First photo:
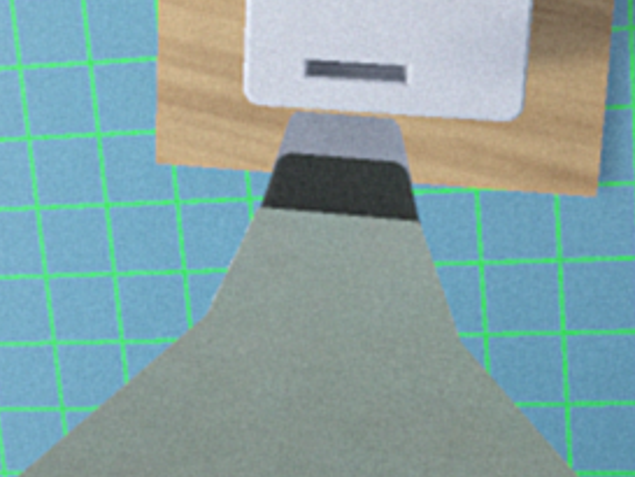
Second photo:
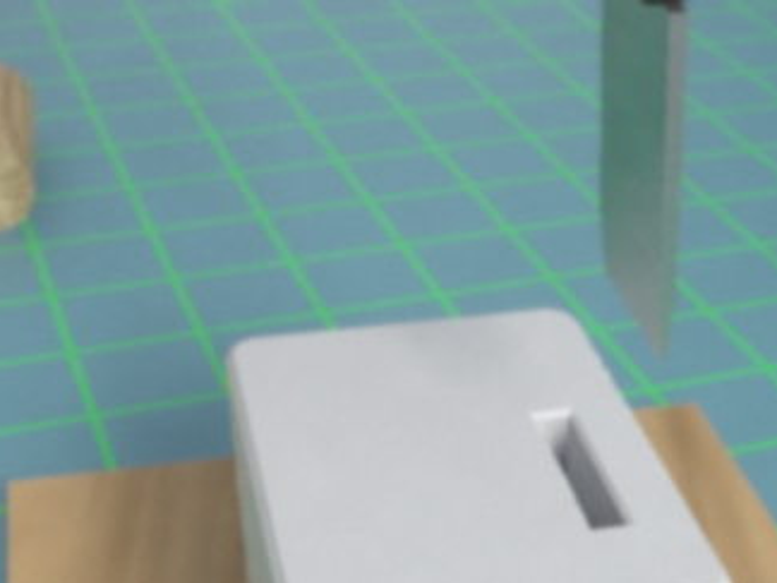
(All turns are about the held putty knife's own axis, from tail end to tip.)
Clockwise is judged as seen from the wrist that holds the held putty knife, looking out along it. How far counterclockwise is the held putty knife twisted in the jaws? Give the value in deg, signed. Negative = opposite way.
0
